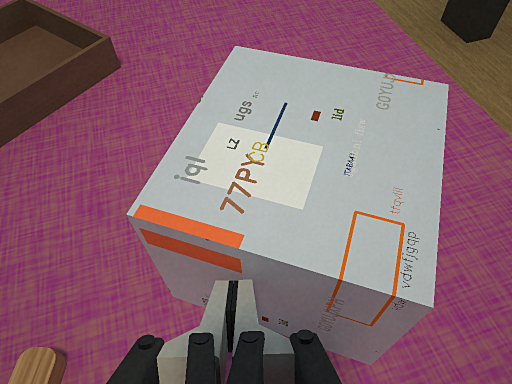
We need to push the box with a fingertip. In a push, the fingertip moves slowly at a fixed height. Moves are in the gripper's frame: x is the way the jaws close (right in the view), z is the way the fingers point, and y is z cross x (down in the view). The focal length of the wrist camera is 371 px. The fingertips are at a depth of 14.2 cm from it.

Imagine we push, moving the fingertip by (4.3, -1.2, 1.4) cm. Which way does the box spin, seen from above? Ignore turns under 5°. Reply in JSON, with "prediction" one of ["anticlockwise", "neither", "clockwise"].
{"prediction": "anticlockwise"}

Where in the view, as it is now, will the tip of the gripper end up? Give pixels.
(340, 252)

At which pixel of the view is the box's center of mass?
(300, 198)

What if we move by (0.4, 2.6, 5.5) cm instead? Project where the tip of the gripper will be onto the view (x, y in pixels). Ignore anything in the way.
(248, 288)

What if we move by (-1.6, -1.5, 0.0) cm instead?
(191, 264)

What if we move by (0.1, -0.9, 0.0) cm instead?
(235, 279)

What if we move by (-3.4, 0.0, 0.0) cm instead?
(146, 302)

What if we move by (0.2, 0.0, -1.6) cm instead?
(237, 324)

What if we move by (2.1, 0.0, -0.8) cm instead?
(290, 309)

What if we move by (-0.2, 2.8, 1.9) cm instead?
(236, 332)
